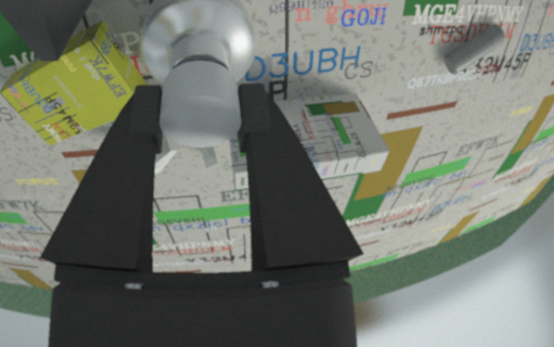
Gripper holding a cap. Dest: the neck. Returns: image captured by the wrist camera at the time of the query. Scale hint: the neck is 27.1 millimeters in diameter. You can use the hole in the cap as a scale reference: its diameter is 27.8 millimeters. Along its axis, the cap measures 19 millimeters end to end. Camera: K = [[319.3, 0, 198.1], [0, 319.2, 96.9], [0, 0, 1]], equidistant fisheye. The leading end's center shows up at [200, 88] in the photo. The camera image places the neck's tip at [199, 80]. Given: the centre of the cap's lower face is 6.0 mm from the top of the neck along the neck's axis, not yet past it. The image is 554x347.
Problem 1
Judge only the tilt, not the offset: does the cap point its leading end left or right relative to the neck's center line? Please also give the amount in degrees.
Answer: 1° right

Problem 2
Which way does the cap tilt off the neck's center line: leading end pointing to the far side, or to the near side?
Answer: Near side
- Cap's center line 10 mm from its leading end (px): [200, 106]
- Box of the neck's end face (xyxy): [169, 54, 229, 103]
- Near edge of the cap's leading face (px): [198, 60]
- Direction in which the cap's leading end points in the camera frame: [0.00, -0.72, 0.69]
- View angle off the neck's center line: 36°
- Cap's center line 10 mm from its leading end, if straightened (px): [200, 104]
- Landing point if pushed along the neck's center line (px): [199, 80]
